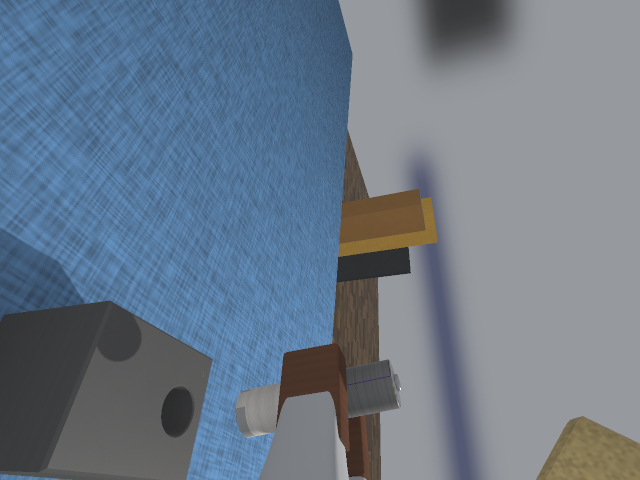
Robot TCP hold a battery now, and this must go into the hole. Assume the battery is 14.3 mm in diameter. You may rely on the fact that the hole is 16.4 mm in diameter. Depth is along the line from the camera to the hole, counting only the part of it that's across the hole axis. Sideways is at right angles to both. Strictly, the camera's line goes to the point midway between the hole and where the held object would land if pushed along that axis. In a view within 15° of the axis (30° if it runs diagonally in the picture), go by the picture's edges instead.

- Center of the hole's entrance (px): (178, 410)
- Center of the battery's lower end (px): (245, 413)
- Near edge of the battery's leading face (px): (234, 413)
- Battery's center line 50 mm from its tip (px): (395, 382)
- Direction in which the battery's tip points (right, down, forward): [-0.95, 0.26, 0.17]
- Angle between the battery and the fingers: 92°
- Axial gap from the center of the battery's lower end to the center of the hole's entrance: 28 mm
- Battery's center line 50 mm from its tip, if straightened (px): (398, 410)
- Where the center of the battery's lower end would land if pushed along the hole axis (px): (174, 415)
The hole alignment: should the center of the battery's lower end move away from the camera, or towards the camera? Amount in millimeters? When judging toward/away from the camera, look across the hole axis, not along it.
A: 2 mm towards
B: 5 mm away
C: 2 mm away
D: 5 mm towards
C
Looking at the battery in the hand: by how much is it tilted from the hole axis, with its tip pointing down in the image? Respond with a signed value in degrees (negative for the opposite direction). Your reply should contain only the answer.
+9
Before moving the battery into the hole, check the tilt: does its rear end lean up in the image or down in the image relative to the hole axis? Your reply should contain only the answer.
Up
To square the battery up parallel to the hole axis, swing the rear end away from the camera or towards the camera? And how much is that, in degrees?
Towards, 4°
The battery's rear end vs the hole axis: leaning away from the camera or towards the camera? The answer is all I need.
Away
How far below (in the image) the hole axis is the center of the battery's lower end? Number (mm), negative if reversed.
+1
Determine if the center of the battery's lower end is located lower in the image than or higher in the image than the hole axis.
Lower
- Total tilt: 10°
